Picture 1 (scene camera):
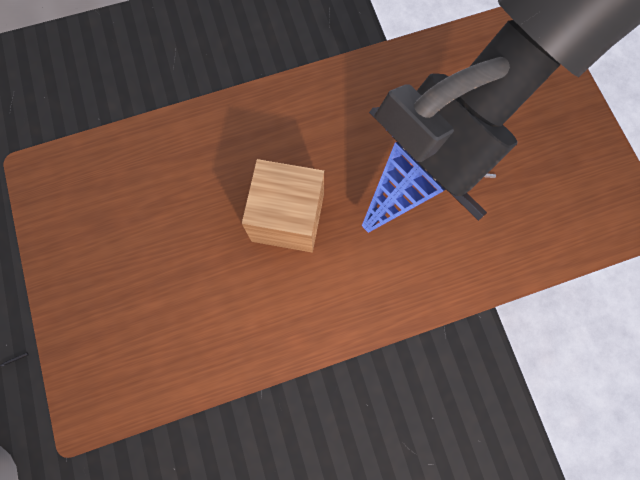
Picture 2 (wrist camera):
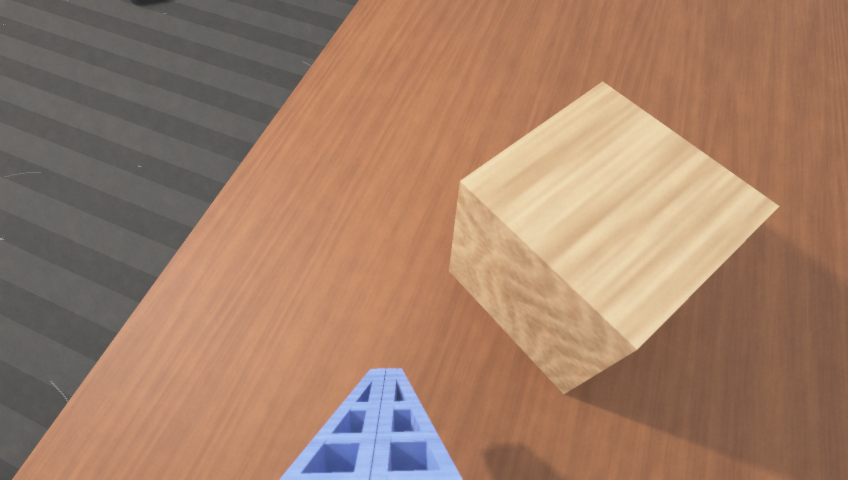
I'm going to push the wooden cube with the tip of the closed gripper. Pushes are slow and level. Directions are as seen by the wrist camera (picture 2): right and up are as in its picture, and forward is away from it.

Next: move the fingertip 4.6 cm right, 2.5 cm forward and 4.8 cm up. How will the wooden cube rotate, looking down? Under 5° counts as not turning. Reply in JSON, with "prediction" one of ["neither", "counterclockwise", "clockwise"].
{"prediction": "clockwise"}

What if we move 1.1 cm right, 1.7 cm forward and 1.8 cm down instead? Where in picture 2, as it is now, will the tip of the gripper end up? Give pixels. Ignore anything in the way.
(424, 417)

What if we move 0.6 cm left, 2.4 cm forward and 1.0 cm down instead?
(374, 383)

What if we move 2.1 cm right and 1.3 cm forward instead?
(458, 364)

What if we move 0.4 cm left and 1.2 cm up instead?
(371, 334)

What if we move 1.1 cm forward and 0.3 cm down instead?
(389, 375)

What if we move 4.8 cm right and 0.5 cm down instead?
(556, 396)

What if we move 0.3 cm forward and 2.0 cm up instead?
(387, 306)

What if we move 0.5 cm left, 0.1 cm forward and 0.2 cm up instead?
(367, 370)
